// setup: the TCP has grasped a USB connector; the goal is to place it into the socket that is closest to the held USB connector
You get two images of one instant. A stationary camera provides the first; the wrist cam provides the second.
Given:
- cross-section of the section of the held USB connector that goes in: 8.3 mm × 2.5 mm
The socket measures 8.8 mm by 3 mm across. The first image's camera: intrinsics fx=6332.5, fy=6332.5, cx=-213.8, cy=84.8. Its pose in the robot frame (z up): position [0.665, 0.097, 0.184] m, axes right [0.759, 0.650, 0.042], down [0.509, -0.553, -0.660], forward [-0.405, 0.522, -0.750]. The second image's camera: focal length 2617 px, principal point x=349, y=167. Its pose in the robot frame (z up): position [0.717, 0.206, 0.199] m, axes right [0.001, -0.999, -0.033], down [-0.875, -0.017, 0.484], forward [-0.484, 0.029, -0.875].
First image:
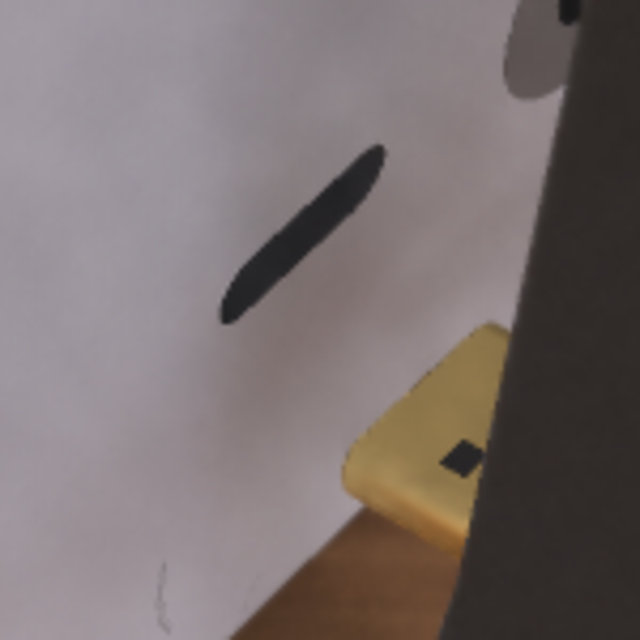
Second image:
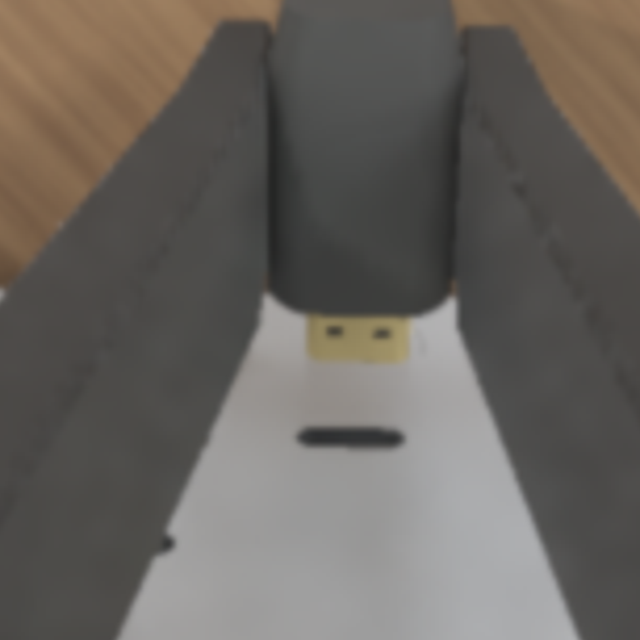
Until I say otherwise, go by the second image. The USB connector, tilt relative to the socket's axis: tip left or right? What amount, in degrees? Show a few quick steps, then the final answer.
Tip at x=358, y=354
30 mm back along its center line: x=366, y=39
If it were straight, that would be at x=358, y=14
The difference has a component of 7.2 px right
At about 13.61 px/mm, that's 7.2 / 13.61 = 0.5 mm
Its back end leans asin(0.5 / 30) = 1° that way, so its tip points left
Answer: left, 1°

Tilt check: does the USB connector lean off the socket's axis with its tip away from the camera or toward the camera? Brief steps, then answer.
Tip at x=358, y=354
30 mm back along its center line: x=366, y=39
If it were straight, that would be at x=358, y=14
The difference has a component of 22.6 px toward the camera
At about 5.95 px/mm, that's 22.6 / 5.95 = 3.8 mm
Its back end leans asin(3.8 / 30) = 7° that way, so its tip points away from the camera
Answer: away

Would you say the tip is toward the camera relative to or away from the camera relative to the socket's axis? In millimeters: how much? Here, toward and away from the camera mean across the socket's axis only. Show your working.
The second image: tip at x=358, y=354, socket at x=350, y=437
The first image: tip at x=415, y=403, socket at x=303, y=234
Let g be the gap along the axis, d the offset away from the second image's camera, and s the offset to the right in the second image
s ≈ 0.5 mm
In the second image it looks 6.6 mm out along the axis: 0.82 g + 0.57 d = 6.6
In the first image it looks 2.6 mm across the axis (down is positive): 0.57 d + 0.82 s = 2.6
Solving: g = 5.4 mm, d = 3.8 mm
Answer: away, 3.8 mm

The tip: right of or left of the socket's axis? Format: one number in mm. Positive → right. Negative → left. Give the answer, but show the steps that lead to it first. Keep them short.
Tip at x=358, y=354, socket at x=350, y=437
Gap along the axis ≈ 5.4 mm
Pushed straight in, it lands at x=357, y=411
Its miss has a component of 6.8 px right
Scale that way ≈ 12.5 px/mm
Offset = 6.8 / 12.5 = 0.5 mm
Answer: 0.5

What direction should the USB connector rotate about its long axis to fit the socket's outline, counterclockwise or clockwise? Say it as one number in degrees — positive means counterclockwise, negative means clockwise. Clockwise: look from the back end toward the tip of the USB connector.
-1

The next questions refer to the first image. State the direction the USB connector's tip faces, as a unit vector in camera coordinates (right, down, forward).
[-0.74, -0.43, 0.51]

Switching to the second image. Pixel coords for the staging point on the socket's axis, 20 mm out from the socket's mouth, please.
x=351, y=219

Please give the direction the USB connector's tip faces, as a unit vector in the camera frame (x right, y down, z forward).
[-0.02, 0.81, 0.59]

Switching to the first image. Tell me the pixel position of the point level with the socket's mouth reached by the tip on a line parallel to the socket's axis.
x=283, y=315

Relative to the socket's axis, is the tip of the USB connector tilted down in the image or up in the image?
down
